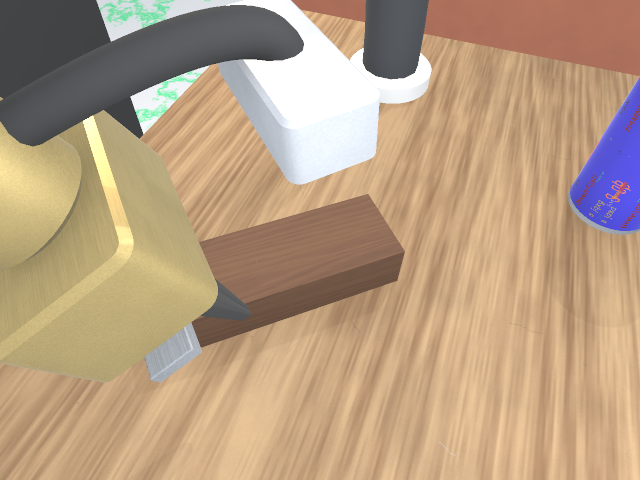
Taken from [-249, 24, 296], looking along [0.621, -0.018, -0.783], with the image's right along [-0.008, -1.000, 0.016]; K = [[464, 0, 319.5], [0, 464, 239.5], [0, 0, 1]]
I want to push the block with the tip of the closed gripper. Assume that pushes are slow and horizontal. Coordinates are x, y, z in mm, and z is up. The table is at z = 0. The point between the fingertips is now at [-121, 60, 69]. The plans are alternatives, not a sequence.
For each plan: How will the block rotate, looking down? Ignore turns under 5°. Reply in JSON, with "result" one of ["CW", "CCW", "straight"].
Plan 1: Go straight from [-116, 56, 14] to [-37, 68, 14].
{"result": "CW"}
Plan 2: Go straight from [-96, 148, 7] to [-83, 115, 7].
{"result": "straight"}
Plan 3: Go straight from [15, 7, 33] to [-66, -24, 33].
{"result": "CW"}
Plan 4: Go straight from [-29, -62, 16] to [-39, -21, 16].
{"result": "straight"}
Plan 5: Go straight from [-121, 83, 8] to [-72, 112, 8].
{"result": "CW"}
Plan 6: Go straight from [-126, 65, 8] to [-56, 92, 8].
{"result": "CW"}
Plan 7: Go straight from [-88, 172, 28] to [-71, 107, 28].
{"result": "straight"}
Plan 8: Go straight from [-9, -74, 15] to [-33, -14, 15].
{"result": "straight"}
